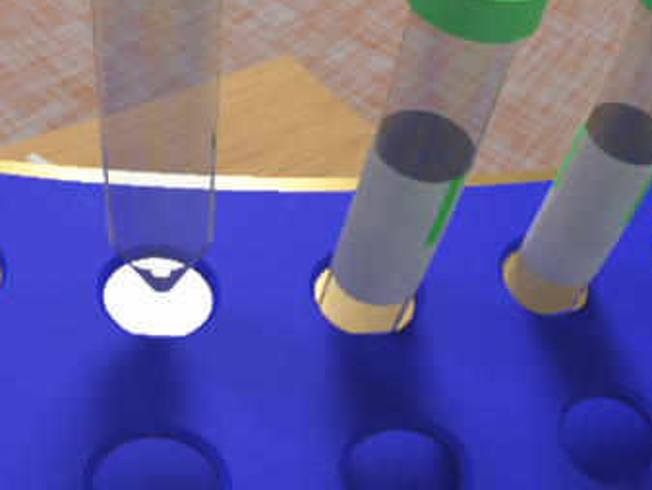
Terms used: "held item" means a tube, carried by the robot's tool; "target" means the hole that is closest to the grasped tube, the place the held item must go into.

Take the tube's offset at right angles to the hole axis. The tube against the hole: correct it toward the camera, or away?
away
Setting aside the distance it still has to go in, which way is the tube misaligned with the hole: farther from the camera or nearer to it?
Nearer
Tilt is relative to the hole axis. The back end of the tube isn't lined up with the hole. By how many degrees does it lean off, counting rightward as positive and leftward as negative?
-4°
